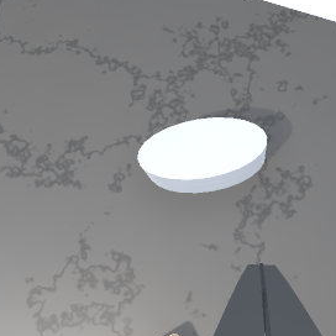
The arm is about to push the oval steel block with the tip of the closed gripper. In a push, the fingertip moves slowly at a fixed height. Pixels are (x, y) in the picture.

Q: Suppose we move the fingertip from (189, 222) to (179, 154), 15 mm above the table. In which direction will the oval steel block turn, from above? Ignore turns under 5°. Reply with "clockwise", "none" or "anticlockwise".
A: clockwise

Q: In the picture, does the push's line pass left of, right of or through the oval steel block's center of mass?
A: Left of it

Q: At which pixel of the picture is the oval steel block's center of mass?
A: (205, 156)

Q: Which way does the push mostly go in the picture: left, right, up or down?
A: up
